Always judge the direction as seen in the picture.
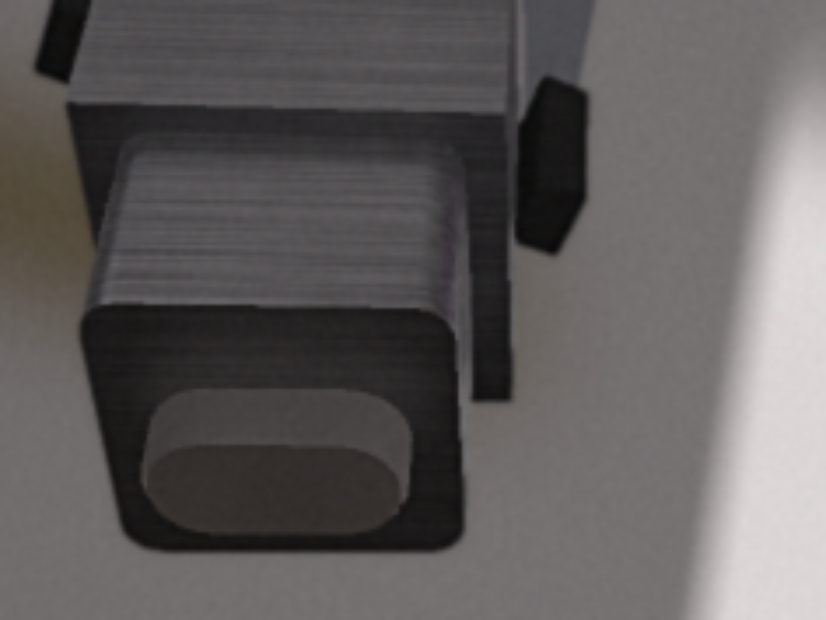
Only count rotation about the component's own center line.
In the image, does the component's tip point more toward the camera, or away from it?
Toward
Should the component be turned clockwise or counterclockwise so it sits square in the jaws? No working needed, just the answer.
Clockwise
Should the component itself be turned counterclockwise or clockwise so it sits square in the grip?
Clockwise
